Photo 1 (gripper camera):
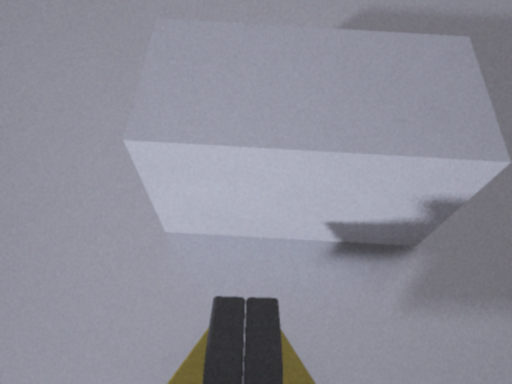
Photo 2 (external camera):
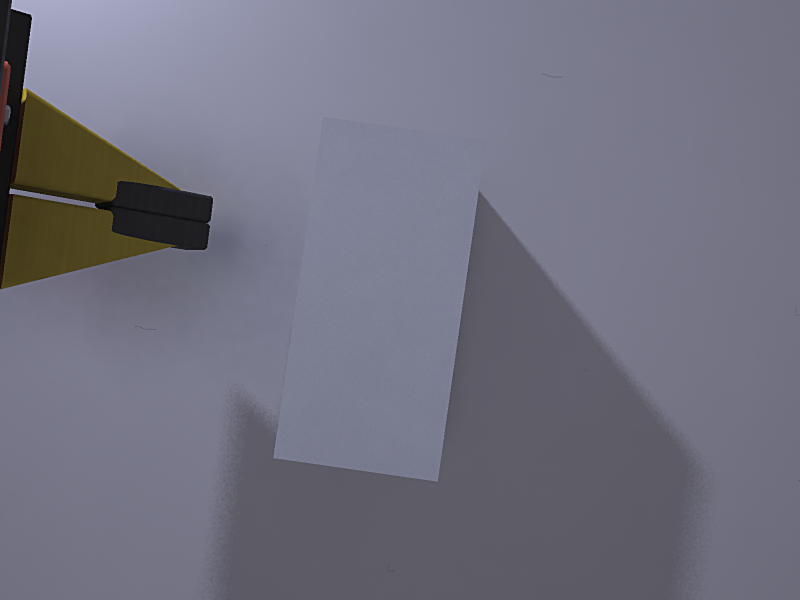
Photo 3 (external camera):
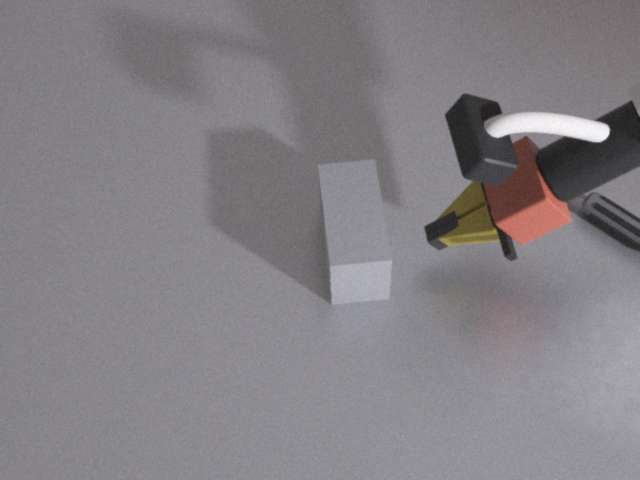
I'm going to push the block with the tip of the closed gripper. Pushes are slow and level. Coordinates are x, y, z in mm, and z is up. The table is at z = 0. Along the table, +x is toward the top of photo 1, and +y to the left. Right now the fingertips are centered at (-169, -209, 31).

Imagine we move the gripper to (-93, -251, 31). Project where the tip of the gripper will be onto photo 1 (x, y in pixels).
(364, 102)

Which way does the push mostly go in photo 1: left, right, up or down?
up

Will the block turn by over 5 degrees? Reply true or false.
true

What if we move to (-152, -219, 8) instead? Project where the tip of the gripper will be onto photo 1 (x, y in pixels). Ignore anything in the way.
(274, 283)

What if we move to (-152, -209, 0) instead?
(243, 287)

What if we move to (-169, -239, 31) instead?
(361, 323)

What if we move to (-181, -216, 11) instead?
(266, 378)
